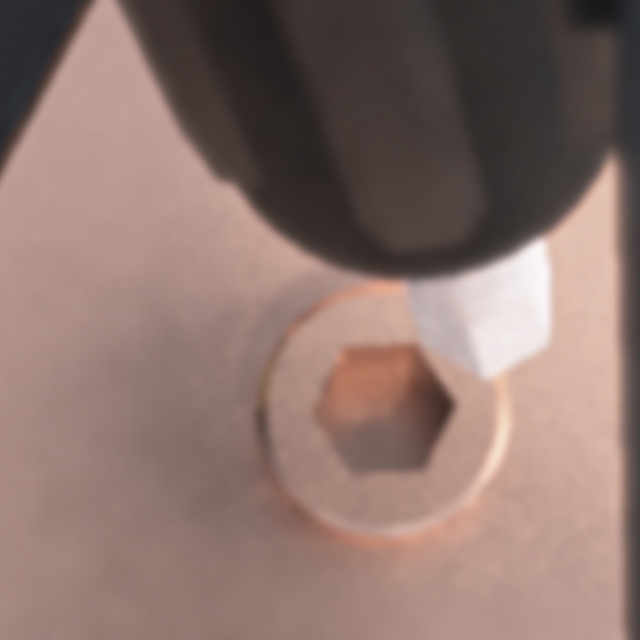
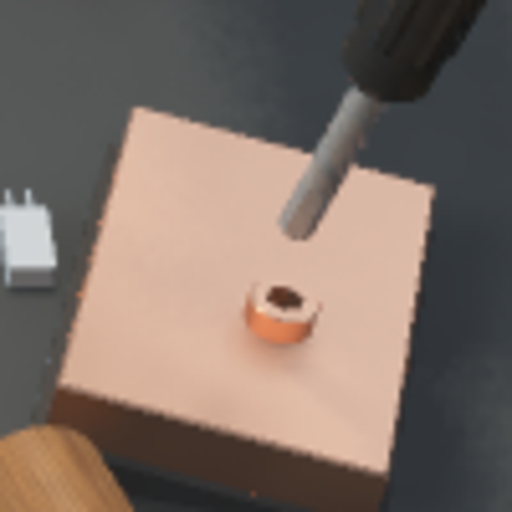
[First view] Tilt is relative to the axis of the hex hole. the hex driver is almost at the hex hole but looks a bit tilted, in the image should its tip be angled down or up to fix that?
its tip should be angled up.
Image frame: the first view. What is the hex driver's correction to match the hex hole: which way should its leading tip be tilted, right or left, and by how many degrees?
Left, 8 degrees
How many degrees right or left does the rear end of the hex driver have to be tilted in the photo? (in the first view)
8° right.
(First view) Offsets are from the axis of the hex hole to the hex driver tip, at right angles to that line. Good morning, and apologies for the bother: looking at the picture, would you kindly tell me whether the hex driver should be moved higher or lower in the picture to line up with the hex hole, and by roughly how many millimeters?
Lower, by 2 mm
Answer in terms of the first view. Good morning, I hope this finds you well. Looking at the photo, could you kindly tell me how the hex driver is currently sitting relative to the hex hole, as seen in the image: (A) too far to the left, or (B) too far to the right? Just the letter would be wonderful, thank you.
B
